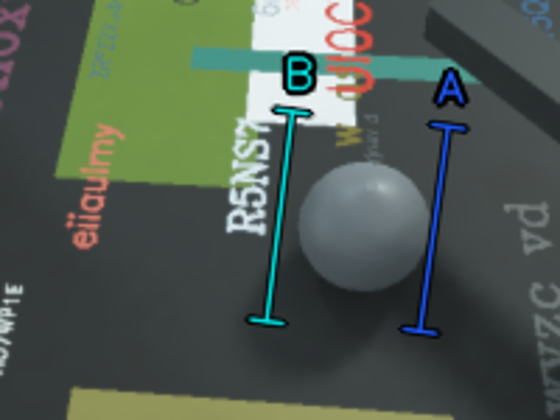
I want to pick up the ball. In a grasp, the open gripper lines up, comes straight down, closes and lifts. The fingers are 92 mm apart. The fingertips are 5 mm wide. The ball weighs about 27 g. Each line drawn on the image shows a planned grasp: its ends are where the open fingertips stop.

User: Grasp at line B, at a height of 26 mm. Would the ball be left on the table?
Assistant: Yes
